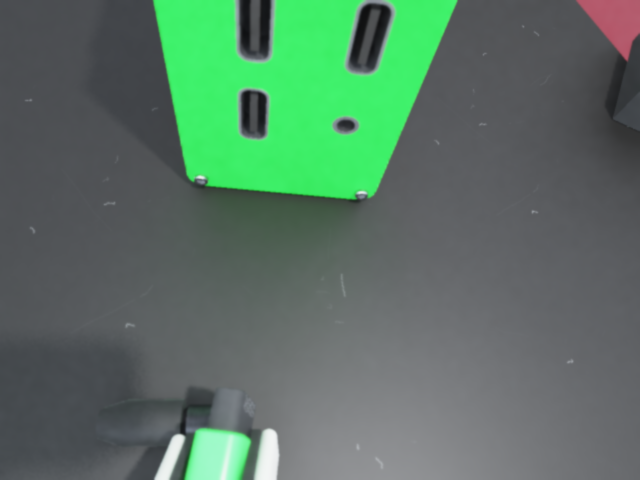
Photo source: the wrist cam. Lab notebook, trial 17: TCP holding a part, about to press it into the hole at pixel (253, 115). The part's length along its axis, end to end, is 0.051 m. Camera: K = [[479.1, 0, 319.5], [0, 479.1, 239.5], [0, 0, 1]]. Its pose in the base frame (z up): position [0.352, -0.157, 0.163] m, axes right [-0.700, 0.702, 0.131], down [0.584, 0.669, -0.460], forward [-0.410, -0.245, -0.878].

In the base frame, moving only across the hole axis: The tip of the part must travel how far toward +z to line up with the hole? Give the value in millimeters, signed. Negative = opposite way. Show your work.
Move to the right ≈ -3.9 mm, along [-0.69, 0.72, -0.05]
Move further from the camera ≈ -14.4 mm, along [0.04, -0.04, -1.00]
z: -3.9 × -0.05 + -14.4 × -1.0 = 14.6 mm
Answer: 14.6

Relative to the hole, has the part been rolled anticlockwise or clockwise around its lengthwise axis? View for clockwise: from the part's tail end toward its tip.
anticlockwise

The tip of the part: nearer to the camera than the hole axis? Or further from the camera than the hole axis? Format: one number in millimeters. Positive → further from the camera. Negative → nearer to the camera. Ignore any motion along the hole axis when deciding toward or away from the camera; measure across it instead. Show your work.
Tip at [237, 396], hole at [253, 115]
Gap along the axis ≈ 83.4 mm
Pushed straight in, it lands at [262, 145]
Its miss has a component of 28.6 px further from the camera
Scale that way ≈ 1.98 px/mm
Offset = 28.6 / 1.98 = 14.4 mm
Answer: 14.4

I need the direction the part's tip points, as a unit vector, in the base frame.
[-0.79, -0.61, -0.01]

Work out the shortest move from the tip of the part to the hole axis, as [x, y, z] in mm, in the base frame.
[2.2, -2.3, 14.6]

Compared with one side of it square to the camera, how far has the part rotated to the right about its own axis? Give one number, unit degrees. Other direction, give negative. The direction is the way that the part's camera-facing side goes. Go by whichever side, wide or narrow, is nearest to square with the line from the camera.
-13

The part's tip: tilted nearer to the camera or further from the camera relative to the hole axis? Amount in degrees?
0°

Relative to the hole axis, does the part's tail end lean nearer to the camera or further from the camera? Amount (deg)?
0°

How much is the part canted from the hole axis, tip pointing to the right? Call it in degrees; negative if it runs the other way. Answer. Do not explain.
6

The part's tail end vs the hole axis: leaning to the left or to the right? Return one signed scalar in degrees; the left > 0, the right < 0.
6

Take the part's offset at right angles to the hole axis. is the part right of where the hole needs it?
yes

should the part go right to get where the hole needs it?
no

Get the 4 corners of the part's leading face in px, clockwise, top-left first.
[213, 386], [244, 389], [257, 405], [231, 402]

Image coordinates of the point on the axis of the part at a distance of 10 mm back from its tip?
[229, 437]

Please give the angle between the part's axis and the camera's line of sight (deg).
81°

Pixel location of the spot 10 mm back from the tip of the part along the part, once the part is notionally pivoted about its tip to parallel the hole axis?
[233, 437]
